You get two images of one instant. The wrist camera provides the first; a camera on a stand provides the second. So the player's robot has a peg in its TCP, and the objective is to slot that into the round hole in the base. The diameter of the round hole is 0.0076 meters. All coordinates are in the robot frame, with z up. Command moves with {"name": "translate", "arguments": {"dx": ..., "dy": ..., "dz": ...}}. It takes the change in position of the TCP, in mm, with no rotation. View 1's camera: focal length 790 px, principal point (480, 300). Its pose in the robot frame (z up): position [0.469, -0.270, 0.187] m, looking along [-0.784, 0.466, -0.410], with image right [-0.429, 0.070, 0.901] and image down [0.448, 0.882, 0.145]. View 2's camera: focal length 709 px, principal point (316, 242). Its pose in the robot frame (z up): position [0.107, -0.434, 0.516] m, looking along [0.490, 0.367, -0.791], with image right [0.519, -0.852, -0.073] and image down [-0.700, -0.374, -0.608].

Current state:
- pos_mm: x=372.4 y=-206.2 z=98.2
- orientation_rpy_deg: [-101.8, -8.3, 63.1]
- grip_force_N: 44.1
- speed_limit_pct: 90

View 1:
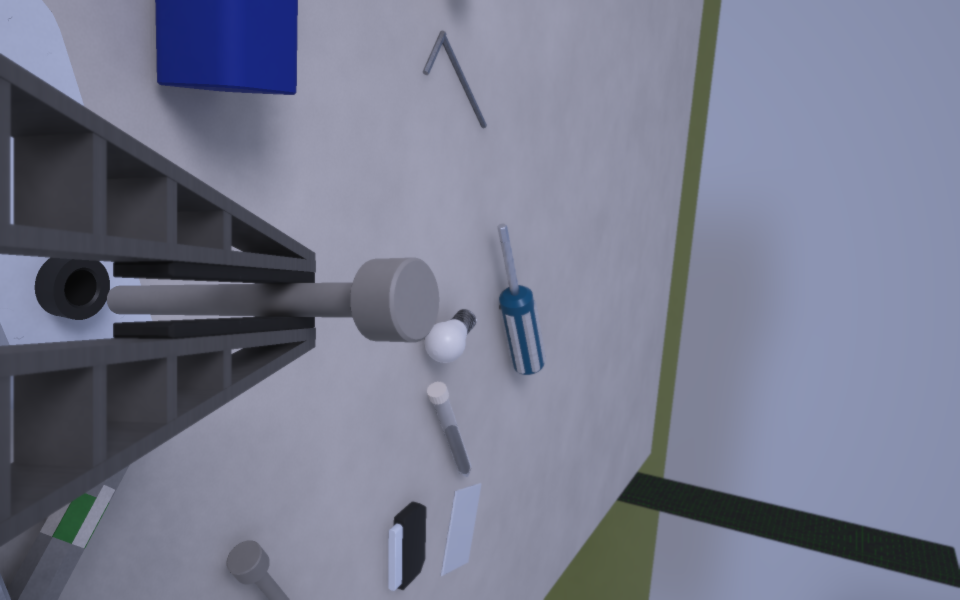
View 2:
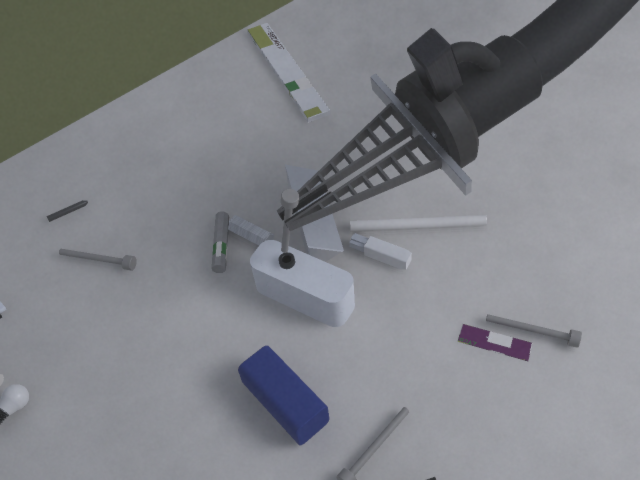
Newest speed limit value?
90%
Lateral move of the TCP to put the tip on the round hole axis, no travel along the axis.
{"name": "translate", "arguments": {"dx": -0.4, "dy": -0.8, "dz": 0.0}}
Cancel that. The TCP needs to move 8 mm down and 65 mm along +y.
{"name": "translate", "arguments": {"dx": 0.0, "dy": 65.0, "dz": -8.0}}
